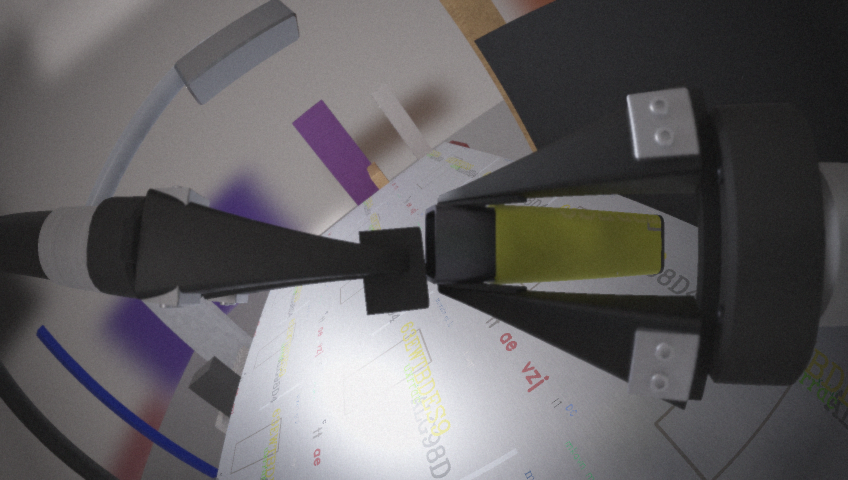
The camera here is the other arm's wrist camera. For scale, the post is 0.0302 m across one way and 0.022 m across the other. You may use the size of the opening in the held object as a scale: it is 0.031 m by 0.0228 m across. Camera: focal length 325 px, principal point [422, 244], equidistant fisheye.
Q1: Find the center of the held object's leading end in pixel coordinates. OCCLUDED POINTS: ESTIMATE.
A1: [420, 268]

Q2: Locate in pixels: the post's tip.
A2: [430, 244]

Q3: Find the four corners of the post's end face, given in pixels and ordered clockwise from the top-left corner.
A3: [425, 209], [436, 203], [436, 285], [425, 279]

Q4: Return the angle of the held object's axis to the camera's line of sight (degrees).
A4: 79.7

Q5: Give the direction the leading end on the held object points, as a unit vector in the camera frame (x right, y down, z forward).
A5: [0.98, -0.09, 0.19]

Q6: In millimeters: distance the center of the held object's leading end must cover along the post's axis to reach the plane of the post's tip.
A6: 3 mm

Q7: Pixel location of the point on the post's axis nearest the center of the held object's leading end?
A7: [423, 244]

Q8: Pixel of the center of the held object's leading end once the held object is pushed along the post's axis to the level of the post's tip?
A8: [426, 268]

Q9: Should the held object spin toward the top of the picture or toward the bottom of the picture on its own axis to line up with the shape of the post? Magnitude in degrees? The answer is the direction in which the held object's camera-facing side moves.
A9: 8.5° down

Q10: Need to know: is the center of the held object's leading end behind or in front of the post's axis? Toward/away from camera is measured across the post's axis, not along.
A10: behind

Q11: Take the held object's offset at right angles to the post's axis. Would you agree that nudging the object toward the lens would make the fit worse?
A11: No

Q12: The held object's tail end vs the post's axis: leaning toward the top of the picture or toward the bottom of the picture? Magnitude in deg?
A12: 5.1° down

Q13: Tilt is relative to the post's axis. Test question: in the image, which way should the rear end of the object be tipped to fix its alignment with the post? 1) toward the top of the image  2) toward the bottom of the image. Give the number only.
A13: 1

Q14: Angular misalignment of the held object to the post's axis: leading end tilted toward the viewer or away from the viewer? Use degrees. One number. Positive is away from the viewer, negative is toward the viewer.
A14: +0.8
